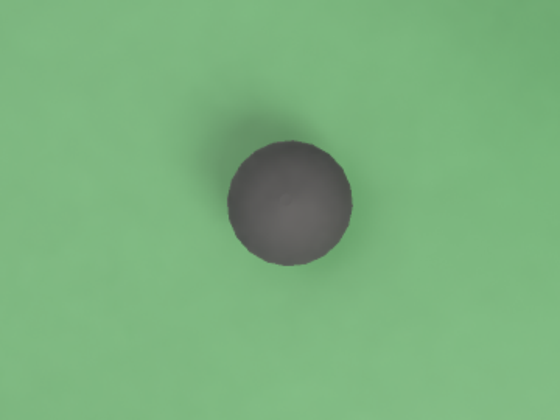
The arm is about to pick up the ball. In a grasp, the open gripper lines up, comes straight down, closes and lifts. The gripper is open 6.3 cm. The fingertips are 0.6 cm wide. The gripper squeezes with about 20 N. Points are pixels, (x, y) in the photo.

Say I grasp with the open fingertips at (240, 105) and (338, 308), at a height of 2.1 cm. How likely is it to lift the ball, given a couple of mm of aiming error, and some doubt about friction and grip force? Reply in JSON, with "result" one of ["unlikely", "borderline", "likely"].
{"result": "borderline"}
